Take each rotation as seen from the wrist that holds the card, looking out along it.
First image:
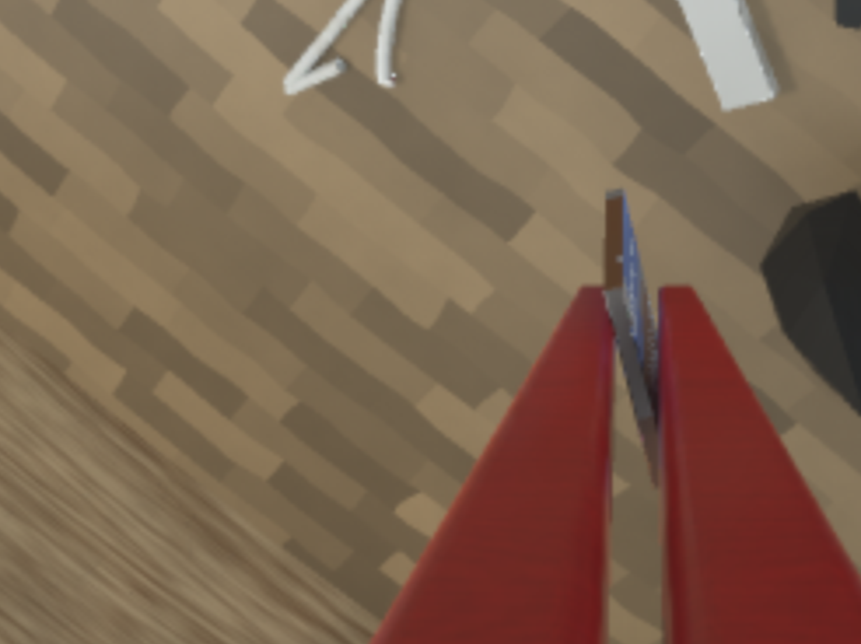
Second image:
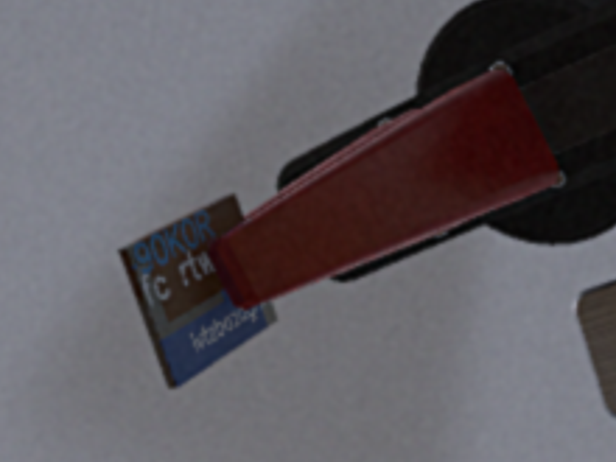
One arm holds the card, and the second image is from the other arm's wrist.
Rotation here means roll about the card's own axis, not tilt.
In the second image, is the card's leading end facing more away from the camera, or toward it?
Toward
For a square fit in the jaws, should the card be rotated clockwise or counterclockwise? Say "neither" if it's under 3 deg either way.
Clockwise
